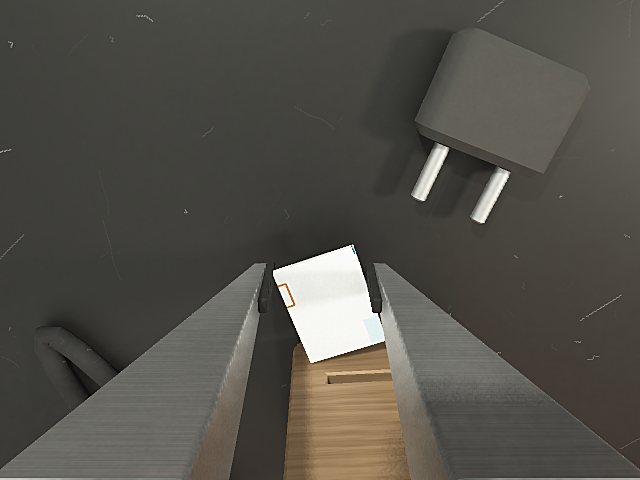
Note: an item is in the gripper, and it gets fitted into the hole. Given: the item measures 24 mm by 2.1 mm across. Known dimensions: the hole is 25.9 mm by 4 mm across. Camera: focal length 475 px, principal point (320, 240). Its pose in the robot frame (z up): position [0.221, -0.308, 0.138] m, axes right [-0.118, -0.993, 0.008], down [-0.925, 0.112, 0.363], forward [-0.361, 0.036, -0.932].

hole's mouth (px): (371, 375)
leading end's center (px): (348, 350)
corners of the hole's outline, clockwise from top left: (327, 373), (414, 369), (417, 377), (327, 382)
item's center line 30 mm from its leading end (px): (314, 265)
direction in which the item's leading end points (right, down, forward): [0.34, 0.88, 0.34]
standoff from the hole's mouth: 4 mm
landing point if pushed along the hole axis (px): (348, 362)
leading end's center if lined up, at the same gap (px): (371, 363)
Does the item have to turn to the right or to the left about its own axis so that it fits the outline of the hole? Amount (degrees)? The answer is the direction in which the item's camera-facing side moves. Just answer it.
0°
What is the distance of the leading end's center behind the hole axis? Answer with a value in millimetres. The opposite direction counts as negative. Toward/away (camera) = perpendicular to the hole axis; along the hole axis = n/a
+7
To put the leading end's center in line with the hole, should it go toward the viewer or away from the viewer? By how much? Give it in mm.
toward, 7 mm
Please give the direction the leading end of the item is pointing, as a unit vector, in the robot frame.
[-0.97, -0.22, 0.01]
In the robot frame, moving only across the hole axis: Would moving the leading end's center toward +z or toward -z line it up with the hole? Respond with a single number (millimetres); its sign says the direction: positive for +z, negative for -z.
+7
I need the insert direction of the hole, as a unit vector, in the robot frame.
[-1.00, 0.06, 0.00]
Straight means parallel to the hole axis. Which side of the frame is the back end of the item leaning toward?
Left
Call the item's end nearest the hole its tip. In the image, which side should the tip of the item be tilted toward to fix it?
Left
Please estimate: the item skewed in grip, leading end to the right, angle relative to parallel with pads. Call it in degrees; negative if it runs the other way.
+20
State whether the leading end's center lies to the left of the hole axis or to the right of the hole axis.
left
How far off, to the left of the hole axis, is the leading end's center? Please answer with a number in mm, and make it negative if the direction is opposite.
+7
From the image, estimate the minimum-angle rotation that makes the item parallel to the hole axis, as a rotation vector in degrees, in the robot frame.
[0, 0, -16]
